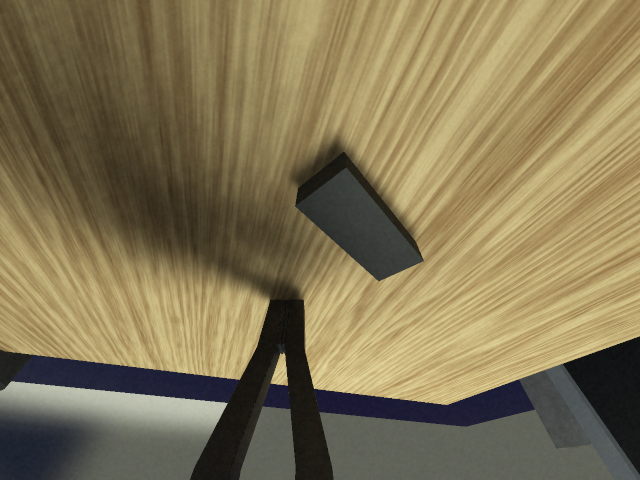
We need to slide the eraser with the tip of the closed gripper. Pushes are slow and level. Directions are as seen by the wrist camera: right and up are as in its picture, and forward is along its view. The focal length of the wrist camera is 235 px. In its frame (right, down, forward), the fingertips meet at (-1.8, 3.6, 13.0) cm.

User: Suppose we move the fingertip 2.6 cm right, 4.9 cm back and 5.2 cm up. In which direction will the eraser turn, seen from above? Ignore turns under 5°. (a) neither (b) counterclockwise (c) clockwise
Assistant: c
